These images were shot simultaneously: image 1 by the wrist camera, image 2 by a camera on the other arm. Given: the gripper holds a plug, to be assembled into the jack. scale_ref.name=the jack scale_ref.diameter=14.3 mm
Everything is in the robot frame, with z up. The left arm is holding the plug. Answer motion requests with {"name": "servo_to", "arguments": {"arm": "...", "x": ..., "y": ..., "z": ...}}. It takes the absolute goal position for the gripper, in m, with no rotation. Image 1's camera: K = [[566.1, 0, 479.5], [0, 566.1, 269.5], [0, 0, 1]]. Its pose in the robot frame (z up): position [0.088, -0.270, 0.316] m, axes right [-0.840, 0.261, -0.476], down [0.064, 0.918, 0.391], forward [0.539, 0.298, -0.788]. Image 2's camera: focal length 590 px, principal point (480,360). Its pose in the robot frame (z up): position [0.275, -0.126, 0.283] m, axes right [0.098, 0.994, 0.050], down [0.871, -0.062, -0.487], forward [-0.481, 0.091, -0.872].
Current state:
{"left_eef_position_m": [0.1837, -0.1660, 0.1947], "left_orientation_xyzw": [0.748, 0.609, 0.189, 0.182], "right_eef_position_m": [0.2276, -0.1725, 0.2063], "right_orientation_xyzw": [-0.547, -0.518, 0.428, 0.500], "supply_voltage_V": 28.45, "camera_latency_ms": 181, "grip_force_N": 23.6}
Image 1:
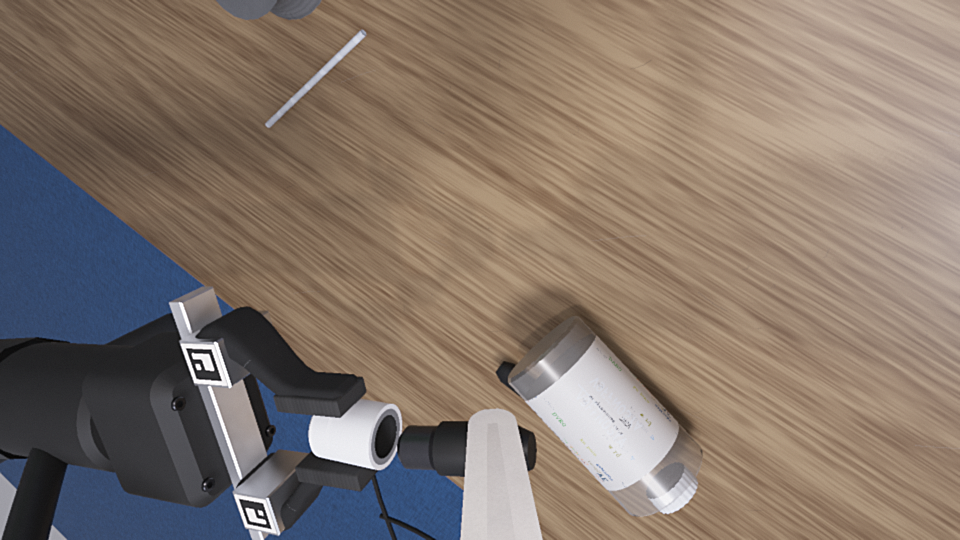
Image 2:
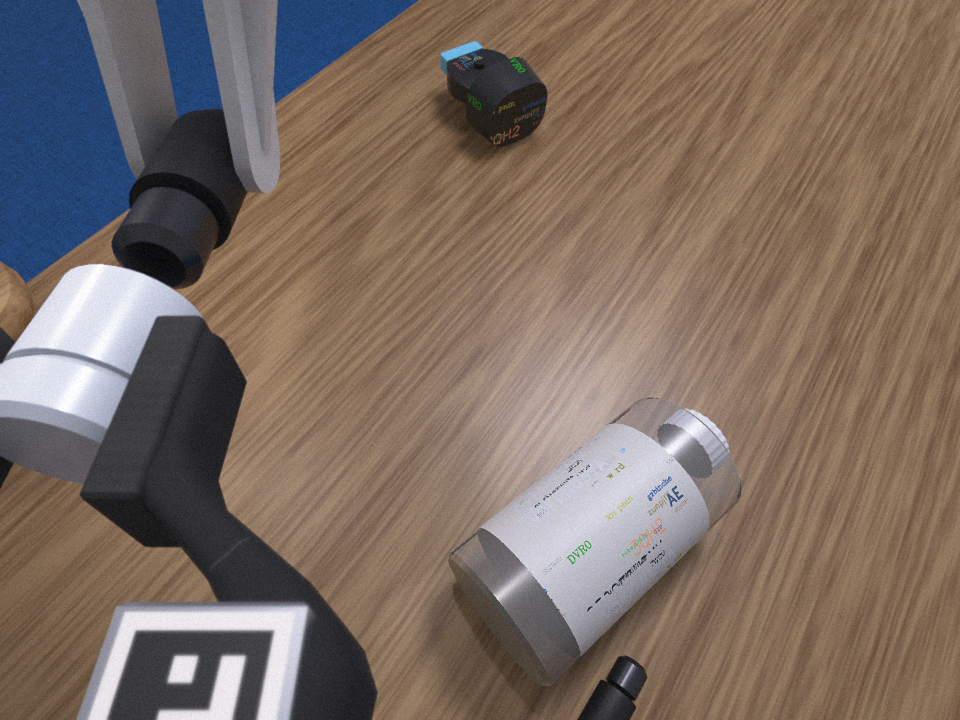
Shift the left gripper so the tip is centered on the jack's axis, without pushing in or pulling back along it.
{"name": "servo_to", "arguments": {"arm": "left", "x": 0.1840, "y": -0.1663, "z": 0.1920}}
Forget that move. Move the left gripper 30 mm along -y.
{"name": "servo_to", "arguments": {"arm": "left", "x": 0.1837, "y": -0.1960, "z": 0.1947}}
